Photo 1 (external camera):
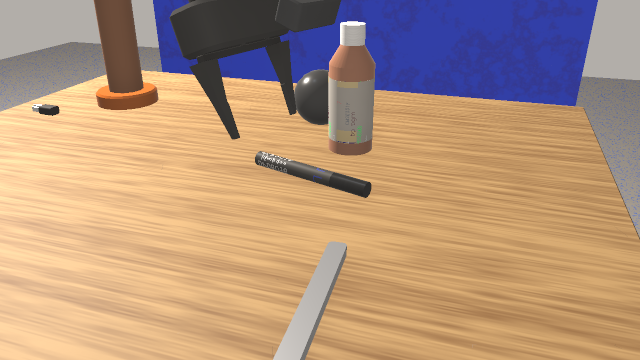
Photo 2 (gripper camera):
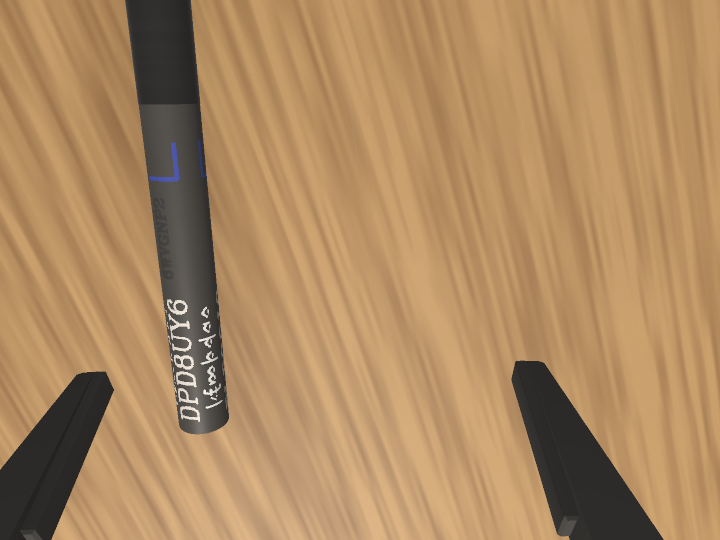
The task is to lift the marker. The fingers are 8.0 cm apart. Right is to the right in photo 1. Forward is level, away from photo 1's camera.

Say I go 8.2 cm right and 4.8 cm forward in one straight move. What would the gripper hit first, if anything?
The bottle
